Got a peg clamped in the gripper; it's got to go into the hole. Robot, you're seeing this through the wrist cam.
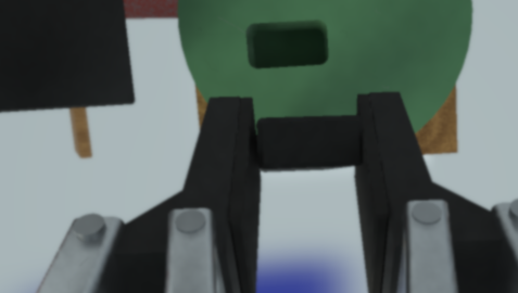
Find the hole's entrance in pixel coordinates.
[287, 44]
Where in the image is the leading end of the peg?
[294, 154]
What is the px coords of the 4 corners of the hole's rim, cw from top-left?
[245, 23], [326, 19], [329, 64], [248, 69]
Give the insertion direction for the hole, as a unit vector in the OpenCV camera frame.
[-0.04, -0.18, 0.98]
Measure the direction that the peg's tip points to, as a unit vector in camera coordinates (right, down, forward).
[-0.10, -0.05, 0.99]
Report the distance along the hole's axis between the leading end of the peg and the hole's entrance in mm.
Can't tell exactly when looking along the axis: about 0 to 13 mm. A look from the side would settle it.
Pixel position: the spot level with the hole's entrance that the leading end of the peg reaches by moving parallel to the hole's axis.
[294, 152]
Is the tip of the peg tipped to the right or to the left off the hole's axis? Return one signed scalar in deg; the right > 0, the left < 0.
-4
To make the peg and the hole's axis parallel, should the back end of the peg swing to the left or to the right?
Left
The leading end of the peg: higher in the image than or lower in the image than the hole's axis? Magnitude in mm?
Lower, 30 mm
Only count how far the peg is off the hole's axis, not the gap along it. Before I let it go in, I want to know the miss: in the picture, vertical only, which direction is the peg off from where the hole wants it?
Down
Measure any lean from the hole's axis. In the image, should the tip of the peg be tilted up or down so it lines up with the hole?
up
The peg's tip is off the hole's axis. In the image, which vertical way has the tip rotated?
Down
